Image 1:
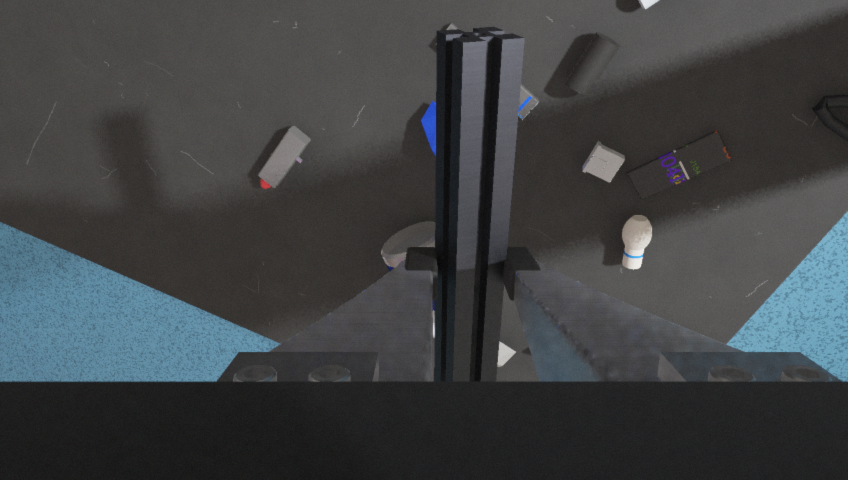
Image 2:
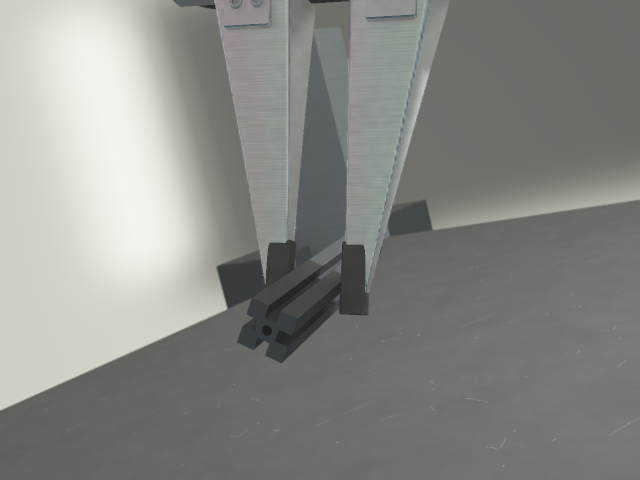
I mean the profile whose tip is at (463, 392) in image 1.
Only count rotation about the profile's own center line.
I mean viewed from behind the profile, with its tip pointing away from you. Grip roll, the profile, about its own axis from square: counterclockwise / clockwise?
counterclockwise

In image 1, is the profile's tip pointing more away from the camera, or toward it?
away

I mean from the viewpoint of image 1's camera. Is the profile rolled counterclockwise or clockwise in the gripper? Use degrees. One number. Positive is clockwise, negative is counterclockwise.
-22

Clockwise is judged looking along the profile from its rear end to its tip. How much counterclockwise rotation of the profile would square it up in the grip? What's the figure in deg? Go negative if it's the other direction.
-22
